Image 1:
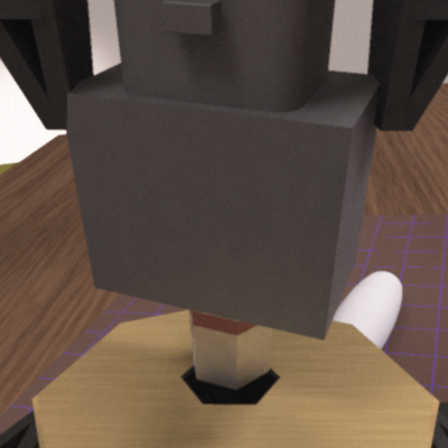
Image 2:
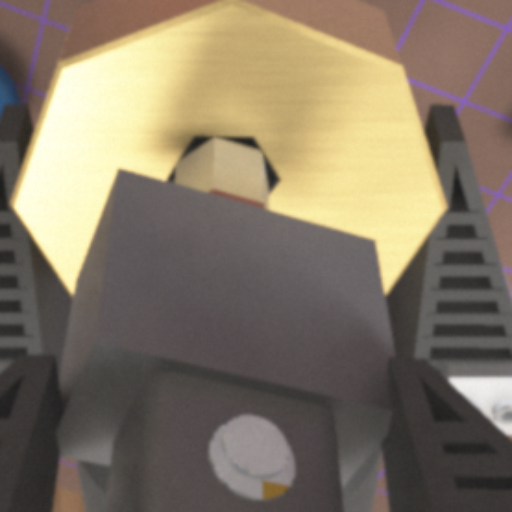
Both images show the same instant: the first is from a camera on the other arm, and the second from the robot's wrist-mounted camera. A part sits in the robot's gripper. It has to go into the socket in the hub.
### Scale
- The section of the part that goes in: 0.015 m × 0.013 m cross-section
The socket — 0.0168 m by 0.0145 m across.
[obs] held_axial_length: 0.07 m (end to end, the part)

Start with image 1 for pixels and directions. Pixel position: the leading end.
x=229, y=362
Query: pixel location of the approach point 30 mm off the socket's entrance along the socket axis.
x=229, y=216
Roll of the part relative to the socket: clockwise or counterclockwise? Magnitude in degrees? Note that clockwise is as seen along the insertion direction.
20° clockwise
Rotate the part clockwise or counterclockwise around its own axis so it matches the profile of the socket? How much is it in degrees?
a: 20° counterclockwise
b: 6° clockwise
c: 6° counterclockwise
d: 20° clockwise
a
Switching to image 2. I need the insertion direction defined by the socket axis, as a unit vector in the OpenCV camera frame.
[0.00, -0.60, 0.80]
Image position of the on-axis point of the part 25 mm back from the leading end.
x=222, y=292
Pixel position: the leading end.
x=222, y=174
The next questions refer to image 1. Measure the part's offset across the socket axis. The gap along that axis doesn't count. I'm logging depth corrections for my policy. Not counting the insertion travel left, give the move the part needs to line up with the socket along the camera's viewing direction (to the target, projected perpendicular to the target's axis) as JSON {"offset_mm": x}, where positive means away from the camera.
{"offset_mm": -2.1}
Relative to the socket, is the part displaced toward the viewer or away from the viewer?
Away from the viewer
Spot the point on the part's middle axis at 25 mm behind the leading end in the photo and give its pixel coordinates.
x=229, y=240
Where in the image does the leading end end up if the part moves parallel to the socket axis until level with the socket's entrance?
x=229, y=370
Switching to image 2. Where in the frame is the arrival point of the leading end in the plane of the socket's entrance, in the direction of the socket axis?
x=223, y=168
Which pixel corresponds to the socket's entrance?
x=223, y=179
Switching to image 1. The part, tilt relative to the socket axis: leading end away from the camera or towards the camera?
away
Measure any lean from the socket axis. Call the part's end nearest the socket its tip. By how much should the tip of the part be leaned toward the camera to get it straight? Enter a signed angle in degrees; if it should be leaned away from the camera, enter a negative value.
7°
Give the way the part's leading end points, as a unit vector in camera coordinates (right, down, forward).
[0.00, 0.78, 0.63]
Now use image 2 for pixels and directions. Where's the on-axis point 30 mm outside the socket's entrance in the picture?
x=222, y=304
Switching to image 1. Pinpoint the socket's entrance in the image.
x=230, y=377
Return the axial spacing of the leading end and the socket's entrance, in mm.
1.7
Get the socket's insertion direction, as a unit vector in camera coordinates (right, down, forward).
[0.00, 0.85, 0.53]
